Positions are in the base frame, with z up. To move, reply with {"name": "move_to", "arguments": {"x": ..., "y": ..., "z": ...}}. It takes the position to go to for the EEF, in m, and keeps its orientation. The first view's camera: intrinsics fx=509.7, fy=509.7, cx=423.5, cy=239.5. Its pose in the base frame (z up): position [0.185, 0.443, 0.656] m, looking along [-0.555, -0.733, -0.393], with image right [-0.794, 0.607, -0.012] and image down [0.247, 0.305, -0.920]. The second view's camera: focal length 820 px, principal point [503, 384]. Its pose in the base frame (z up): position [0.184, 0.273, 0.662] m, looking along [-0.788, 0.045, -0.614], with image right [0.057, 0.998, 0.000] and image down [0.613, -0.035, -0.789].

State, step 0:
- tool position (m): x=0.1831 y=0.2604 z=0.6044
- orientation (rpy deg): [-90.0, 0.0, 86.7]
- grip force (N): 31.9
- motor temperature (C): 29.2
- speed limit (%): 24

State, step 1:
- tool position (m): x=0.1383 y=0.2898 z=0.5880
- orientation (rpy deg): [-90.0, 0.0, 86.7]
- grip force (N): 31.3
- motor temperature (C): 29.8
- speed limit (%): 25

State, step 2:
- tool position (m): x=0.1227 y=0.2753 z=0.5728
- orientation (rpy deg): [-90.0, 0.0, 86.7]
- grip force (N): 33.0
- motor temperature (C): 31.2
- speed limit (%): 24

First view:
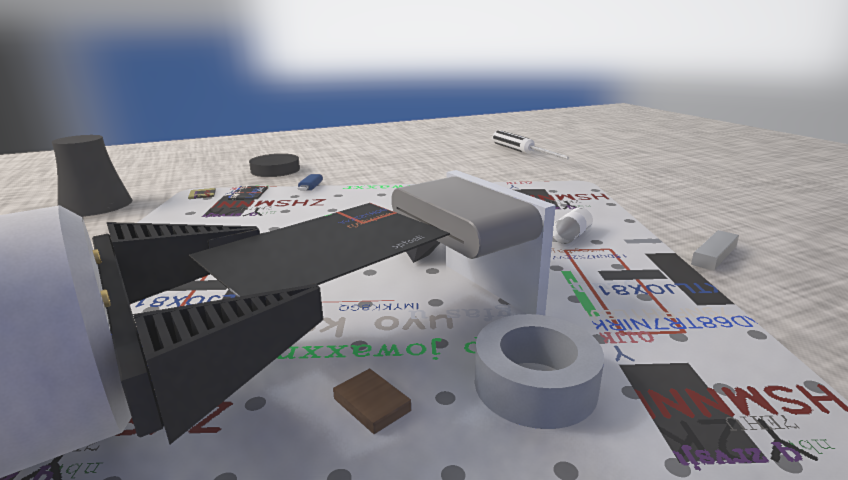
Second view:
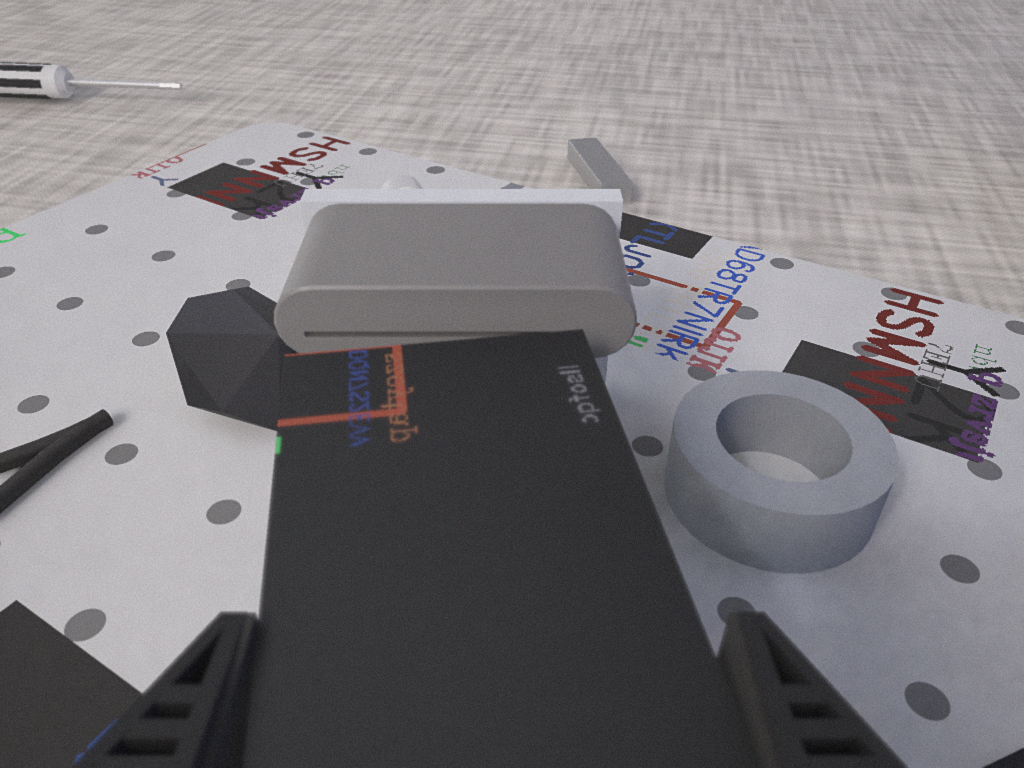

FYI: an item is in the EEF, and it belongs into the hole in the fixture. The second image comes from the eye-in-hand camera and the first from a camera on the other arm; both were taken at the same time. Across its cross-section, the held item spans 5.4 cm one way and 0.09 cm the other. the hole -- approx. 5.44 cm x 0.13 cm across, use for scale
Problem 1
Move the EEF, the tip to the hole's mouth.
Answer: {"name": "move_to", "arguments": {"x": 0.1120, "y": 0.2762, "z": 0.5674}}
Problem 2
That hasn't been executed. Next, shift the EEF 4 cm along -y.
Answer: {"name": "move_to", "arguments": {"x": 0.1227, "y": 0.2353, "z": 0.5728}}
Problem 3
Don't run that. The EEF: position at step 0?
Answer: x=0.1831 y=0.2604 z=0.6044
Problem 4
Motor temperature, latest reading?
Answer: 31.2 C
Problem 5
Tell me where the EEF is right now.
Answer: x=0.1227 y=0.2753 z=0.5728
